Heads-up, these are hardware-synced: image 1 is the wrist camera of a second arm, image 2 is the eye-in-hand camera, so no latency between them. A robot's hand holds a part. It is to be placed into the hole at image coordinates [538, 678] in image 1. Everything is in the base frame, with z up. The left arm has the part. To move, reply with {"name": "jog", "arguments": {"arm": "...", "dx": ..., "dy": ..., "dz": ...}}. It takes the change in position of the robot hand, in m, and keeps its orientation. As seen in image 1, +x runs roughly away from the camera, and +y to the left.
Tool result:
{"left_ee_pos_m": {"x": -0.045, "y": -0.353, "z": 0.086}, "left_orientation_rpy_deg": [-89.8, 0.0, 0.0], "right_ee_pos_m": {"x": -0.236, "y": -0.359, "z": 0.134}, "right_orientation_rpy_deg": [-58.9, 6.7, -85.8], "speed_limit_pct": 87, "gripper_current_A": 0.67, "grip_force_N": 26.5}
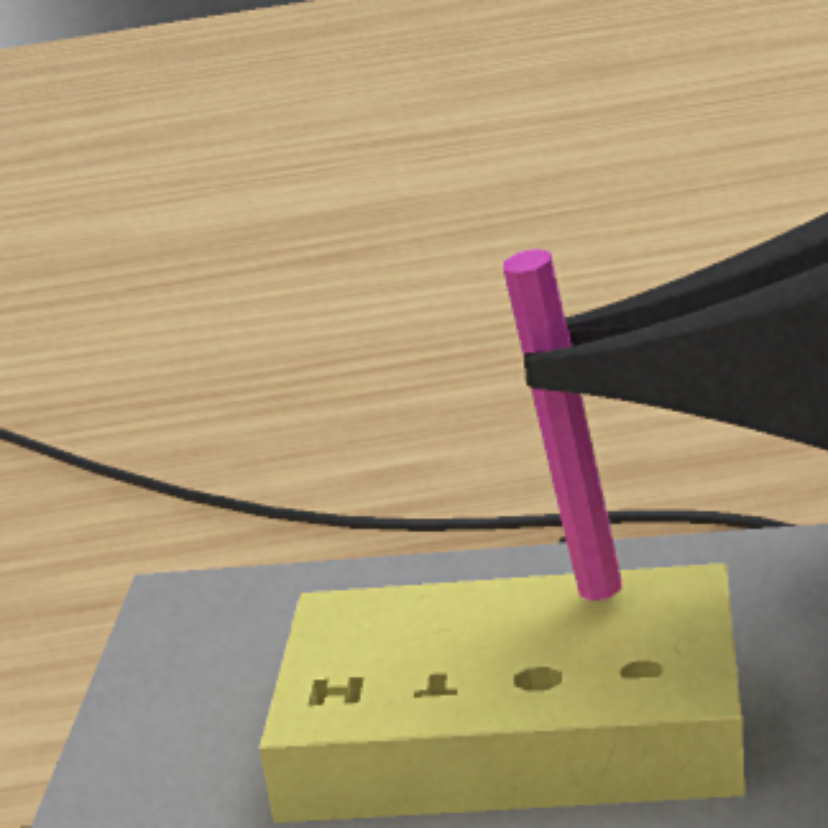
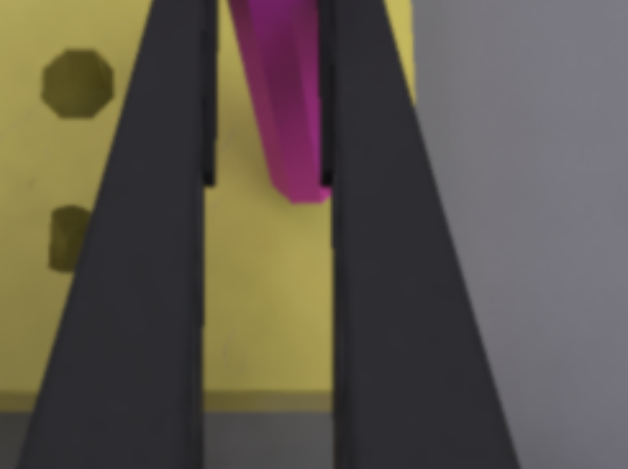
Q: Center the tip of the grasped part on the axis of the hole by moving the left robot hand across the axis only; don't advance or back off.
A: {"name": "jog", "arguments": {"arm": "left", "dx": -0.022, "dy": 0.009, "dz": 0.000}}
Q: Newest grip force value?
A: 26.5 N
